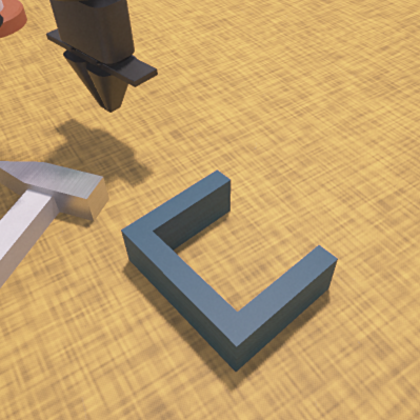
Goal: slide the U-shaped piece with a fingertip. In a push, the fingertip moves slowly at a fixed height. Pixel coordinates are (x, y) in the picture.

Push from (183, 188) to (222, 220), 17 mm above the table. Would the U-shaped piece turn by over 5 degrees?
Yes
